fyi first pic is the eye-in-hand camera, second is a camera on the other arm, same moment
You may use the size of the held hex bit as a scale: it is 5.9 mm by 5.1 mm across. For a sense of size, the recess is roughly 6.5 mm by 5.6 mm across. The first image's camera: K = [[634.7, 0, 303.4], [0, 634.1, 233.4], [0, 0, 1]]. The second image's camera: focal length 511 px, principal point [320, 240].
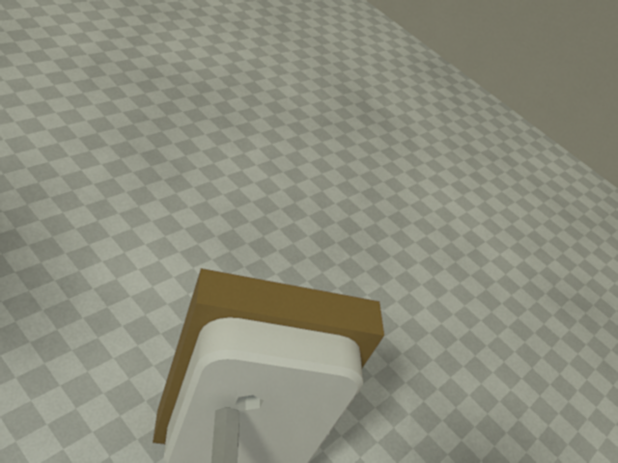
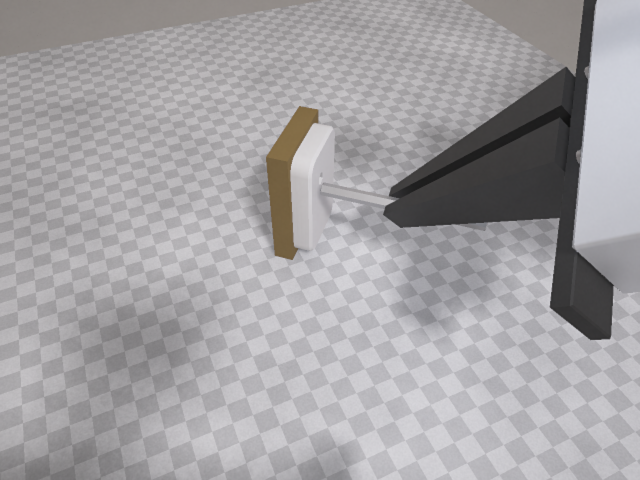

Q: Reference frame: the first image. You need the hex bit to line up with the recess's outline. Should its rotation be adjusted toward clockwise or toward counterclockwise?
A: It should be adjusted toward clockwise.
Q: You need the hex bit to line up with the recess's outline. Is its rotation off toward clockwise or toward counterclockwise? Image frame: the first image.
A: It's off toward counterclockwise.
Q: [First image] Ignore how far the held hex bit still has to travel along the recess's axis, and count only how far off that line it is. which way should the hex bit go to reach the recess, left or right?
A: right
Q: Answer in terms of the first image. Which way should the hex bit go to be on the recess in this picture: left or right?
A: right
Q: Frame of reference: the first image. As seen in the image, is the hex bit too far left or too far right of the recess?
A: Too far left
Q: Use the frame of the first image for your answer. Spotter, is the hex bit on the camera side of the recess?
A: No
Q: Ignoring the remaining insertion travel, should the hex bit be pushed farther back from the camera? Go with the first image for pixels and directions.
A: No.
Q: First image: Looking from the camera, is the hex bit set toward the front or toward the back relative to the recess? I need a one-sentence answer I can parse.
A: It is set toward the back.
